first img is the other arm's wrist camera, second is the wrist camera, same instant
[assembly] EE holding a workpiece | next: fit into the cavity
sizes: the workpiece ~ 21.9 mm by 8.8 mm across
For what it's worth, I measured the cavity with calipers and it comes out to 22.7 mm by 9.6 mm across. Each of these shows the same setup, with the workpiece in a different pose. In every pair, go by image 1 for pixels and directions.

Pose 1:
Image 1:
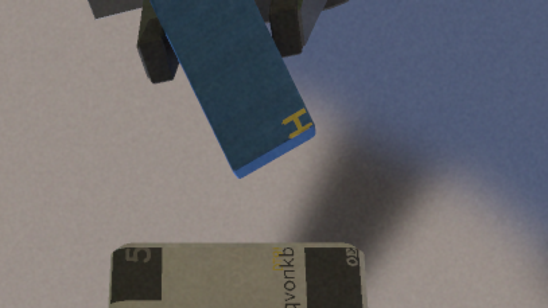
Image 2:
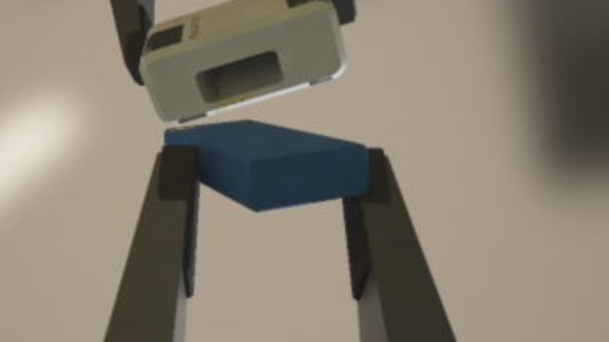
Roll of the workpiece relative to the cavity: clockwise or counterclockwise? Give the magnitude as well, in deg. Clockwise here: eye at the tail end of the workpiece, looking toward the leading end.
18° clockwise
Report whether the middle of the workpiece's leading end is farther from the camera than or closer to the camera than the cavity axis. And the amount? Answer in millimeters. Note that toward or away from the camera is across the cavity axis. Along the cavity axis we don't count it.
2.0 mm farther
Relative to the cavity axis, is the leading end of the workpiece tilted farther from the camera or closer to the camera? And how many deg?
16° farther
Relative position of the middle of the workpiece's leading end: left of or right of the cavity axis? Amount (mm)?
8.3 mm right
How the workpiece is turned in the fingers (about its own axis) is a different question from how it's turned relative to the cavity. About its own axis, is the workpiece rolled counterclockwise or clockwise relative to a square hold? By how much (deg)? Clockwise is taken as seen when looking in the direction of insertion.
4° counterclockwise
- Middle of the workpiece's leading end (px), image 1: (275, 153)

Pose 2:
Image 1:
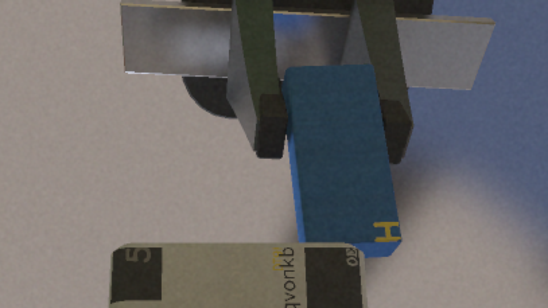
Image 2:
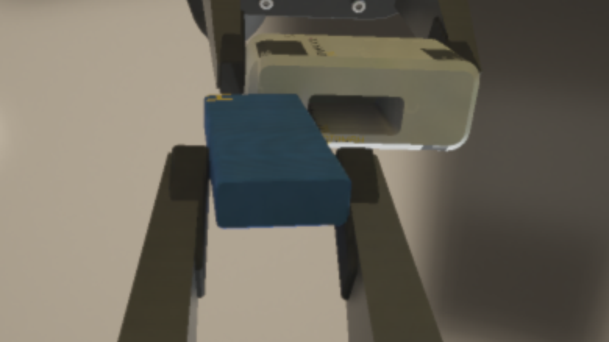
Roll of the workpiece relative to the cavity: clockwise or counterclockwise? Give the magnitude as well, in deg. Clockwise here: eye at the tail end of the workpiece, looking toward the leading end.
2° counterclockwise
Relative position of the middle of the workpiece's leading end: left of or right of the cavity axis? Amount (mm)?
24.5 mm right
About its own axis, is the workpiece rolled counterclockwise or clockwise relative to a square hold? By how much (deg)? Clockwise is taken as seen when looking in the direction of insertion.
0°
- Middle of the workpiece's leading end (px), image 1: (350, 251)

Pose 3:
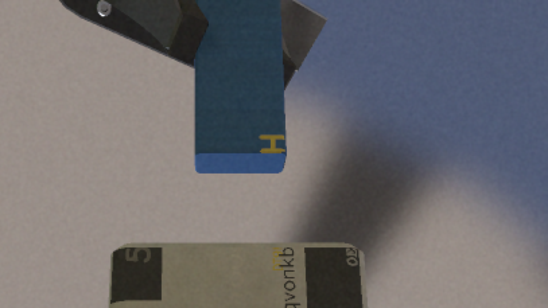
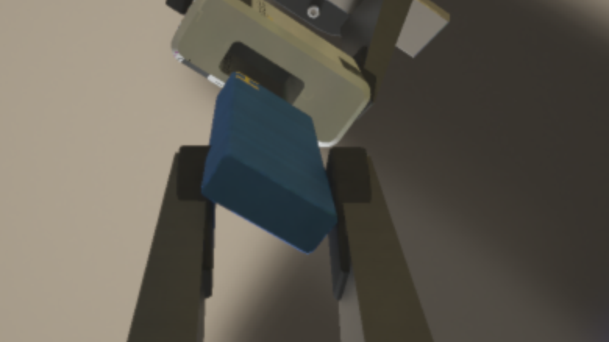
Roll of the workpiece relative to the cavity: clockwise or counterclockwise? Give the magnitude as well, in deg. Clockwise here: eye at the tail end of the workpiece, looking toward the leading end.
0°
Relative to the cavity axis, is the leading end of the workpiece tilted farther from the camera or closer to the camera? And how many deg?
0°
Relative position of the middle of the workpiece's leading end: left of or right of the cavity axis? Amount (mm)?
0.3 mm left
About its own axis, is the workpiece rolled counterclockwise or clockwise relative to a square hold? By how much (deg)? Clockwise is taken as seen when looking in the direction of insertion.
32° clockwise
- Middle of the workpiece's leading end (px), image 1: (239, 163)

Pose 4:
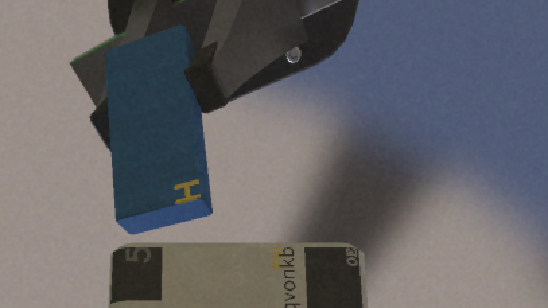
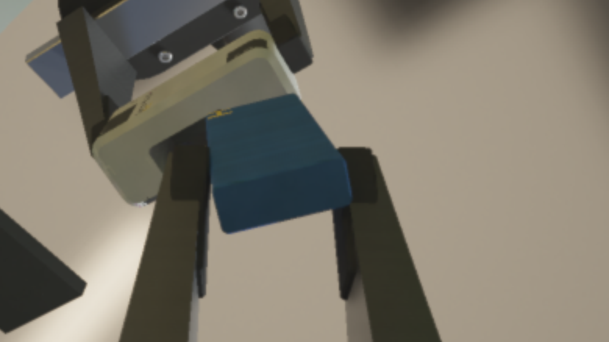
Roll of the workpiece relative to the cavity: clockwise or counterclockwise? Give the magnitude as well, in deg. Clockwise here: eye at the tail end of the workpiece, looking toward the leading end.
17° clockwise
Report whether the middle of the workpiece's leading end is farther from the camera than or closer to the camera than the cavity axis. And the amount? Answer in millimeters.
0.7 mm closer
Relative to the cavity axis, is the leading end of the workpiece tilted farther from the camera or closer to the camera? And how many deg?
0°
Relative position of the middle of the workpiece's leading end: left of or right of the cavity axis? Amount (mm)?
18.2 mm left
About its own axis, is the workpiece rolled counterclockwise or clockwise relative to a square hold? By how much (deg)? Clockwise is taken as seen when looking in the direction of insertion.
14° counterclockwise
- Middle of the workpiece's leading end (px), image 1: (164, 217)
